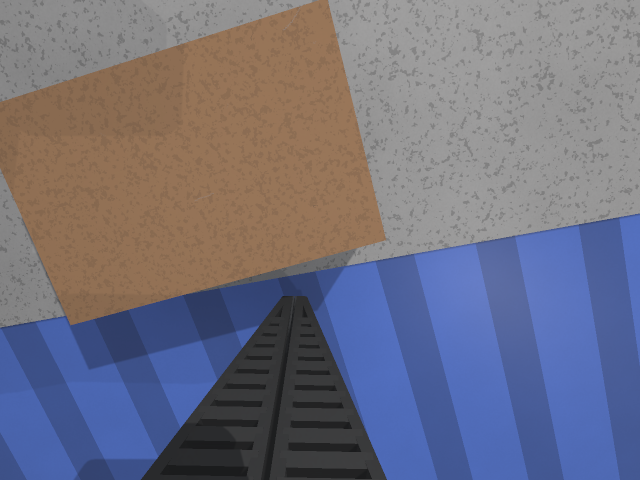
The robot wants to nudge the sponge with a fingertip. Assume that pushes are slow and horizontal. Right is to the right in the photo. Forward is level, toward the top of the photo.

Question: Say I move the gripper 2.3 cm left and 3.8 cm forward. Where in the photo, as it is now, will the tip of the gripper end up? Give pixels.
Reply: (233, 215)

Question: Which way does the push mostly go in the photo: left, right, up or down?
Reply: up

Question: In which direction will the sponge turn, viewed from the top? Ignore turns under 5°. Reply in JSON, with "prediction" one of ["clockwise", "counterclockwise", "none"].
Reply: {"prediction": "none"}

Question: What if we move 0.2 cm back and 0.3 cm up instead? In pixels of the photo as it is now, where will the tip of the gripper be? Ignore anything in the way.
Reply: (294, 318)

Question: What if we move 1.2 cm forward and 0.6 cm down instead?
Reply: (296, 277)
